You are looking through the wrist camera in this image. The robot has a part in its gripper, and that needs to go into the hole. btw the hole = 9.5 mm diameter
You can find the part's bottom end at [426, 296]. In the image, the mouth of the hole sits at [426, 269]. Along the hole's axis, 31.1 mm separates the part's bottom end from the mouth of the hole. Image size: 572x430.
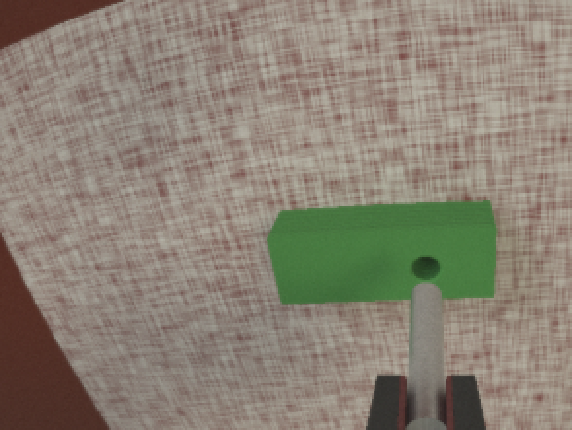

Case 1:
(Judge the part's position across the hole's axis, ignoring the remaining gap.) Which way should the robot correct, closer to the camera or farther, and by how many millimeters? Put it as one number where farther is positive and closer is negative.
+11.2 mm

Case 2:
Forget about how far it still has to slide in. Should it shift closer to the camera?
No
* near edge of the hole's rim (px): [426, 258]
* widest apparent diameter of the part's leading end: 32 px
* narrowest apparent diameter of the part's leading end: 26 px
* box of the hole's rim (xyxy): [412, 258, 440, 281]
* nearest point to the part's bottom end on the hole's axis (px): [426, 327]
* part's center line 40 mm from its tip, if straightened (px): [426, 397]
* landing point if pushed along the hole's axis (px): [426, 241]
